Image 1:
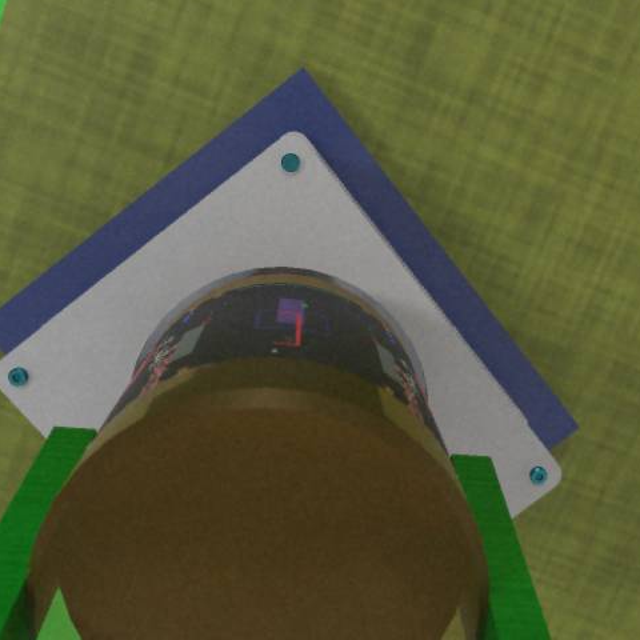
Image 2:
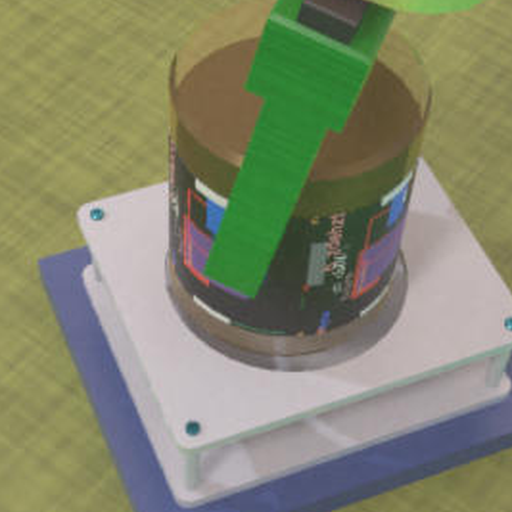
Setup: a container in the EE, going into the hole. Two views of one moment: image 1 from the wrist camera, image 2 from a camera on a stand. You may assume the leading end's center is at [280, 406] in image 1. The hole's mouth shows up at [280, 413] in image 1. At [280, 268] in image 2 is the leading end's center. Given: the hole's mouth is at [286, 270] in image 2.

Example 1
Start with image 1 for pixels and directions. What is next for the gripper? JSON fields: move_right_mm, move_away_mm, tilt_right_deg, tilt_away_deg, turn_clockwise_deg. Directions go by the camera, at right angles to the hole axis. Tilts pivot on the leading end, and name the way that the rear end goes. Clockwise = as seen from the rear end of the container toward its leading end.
{"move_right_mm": 0.0, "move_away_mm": 1.9, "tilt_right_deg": 0, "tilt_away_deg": 0, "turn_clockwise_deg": 0}
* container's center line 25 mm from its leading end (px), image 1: [276, 452]
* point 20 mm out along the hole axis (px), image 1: [276, 450]
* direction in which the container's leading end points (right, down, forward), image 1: [-0.07, -0.17, 0.98]
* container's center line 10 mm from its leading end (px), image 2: [282, 246]
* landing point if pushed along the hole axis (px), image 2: [280, 268]
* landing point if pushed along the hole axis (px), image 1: [280, 405]
